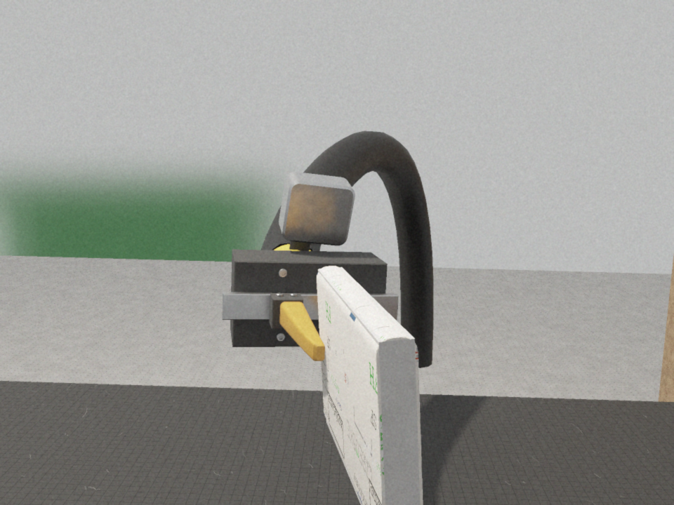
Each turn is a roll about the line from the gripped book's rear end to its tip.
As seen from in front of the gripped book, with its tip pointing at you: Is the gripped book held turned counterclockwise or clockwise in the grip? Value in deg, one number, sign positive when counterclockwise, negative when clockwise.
5

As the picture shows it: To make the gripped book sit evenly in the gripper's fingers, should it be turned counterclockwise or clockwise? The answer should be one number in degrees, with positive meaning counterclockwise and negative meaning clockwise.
-5
